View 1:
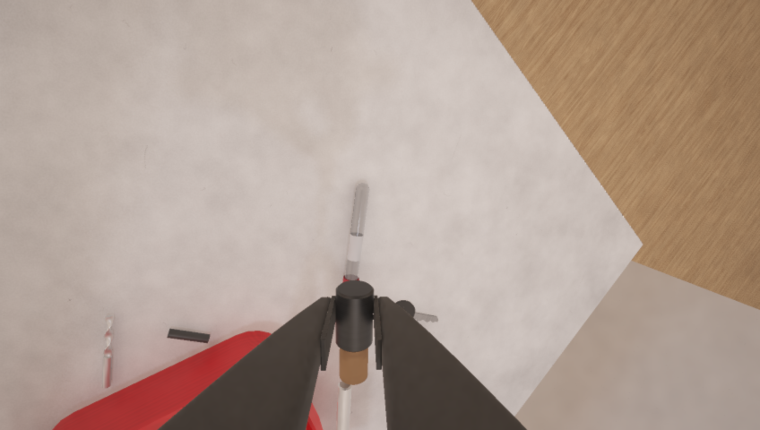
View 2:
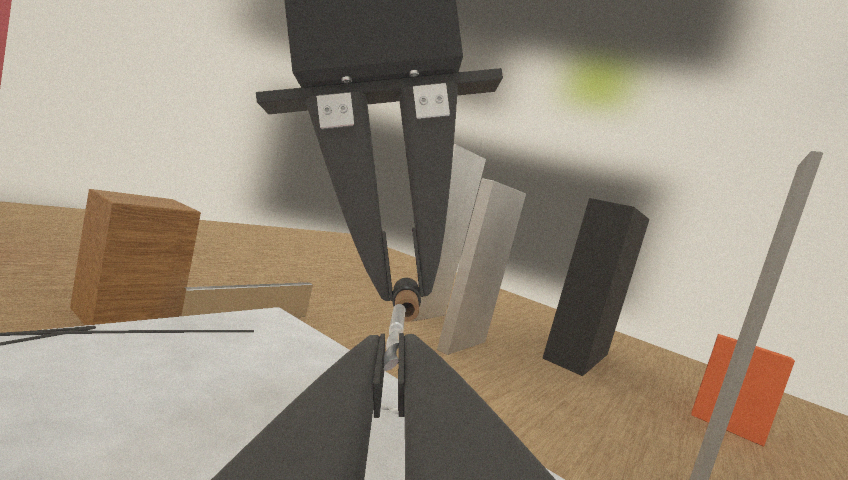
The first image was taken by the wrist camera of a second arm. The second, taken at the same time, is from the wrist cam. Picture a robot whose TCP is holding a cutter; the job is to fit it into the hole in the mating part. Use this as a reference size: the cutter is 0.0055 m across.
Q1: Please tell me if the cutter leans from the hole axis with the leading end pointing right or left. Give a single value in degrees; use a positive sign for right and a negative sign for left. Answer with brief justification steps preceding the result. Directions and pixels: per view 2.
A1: Leading end at [399, 309]
50 mm back along its center line: [392, 355]
If it were straight, that would be at [398, 353]
The difference has a component of 5.8 px left
At about 3.08 px/mm, that's 5.8 / 3.08 = 1.9 mm
Its rear end leans asin(1.9 / 50) = 2° that way, so its leading end points right
Answer: +2

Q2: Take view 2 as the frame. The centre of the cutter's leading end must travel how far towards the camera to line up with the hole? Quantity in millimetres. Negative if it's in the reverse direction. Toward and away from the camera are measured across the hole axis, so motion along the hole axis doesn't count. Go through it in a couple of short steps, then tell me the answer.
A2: View 2: leading end at [399, 309], hole at [407, 309]
View 1: leading end at [345, 384], hole at [353, 375]
Let g be the gap along the axis, d the offset away from view 2's camera, and s the offset to the right in view 2
s ≈ -3.4 mm
In view 2 it looks -0.3 mm out along the axis: 0.28 g + 0.96 d + 0.03 s = -0.3
In view 1 it looks 3.0 mm out along the axis: 0.77 g - 0.63 d - 0.06 s = 3.0
Solving: g = 2.8 mm, d = -1.0 mm
Answer: -1.0
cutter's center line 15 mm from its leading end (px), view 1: [343, 414]
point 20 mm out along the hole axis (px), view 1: [353, 416]
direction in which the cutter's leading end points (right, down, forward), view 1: [0.07, -0.96, -0.28]
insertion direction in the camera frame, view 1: [0.03, -0.96, -0.27]
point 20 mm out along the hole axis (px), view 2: [407, 323]
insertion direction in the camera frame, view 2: [-0.05, -0.11, 0.99]
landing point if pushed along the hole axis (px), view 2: [399, 307]
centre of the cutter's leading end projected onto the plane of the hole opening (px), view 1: [345, 378]

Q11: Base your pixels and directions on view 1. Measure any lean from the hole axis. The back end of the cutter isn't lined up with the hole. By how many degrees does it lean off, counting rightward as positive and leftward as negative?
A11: -2°

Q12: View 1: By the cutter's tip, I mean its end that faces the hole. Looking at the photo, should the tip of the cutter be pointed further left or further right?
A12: It should be pointed further left.

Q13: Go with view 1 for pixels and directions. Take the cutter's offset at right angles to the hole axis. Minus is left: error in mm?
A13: -3.4 mm

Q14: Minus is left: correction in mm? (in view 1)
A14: 3.4 mm

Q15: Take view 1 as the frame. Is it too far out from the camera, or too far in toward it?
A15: Too far in toward the camera, 1.3 mm.

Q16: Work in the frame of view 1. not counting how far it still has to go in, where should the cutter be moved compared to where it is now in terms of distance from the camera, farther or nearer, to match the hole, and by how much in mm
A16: farther, 1.3 mm
